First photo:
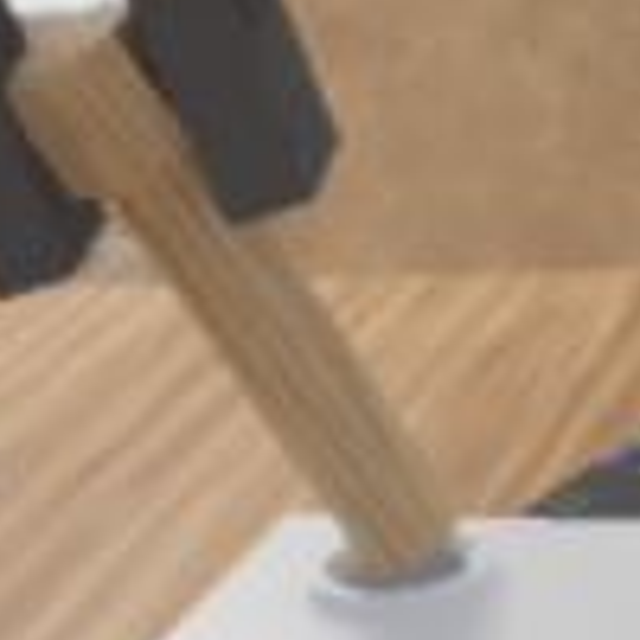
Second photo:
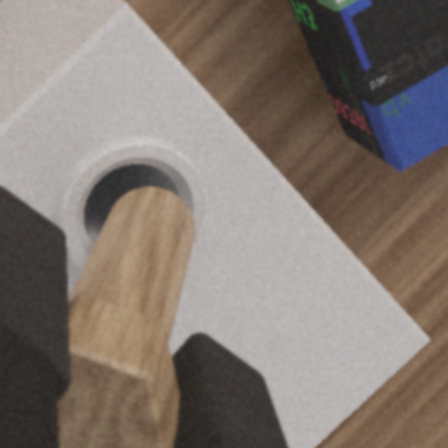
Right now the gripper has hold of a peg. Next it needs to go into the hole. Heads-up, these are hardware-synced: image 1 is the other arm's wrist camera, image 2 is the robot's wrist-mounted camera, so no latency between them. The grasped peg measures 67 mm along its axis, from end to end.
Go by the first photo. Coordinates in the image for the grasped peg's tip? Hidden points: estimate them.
(413,536)

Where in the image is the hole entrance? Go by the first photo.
(400,559)

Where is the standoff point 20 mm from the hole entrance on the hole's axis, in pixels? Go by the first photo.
(376,391)

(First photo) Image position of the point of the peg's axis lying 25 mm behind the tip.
(292,362)

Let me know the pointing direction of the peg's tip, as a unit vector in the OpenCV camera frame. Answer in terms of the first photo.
[0.53, 0.73, 0.44]

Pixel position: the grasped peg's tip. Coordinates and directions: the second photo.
(151,229)

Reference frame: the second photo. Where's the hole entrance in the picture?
(135,215)

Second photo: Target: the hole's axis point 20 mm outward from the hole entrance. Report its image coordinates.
(182,271)

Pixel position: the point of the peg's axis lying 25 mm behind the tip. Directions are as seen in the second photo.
(130,286)

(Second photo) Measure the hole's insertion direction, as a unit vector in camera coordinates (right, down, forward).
[-0.24, -0.34, 0.91]

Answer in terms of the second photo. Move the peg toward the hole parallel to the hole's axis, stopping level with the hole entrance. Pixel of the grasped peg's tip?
(145,222)

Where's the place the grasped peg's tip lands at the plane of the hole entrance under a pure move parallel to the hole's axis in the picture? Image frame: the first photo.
(416,559)

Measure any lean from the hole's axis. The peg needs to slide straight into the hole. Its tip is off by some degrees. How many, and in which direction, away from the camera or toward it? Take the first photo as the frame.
5 degrees, away from the camera.

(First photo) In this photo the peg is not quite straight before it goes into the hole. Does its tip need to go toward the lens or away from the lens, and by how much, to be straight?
Toward the lens, 5°

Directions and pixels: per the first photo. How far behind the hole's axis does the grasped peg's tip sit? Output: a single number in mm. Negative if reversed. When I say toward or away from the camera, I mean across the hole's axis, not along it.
-0.5

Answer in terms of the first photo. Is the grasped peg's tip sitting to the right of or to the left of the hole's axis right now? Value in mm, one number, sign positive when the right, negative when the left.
+1.9

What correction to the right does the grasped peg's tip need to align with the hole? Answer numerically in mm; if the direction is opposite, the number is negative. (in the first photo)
-1.9
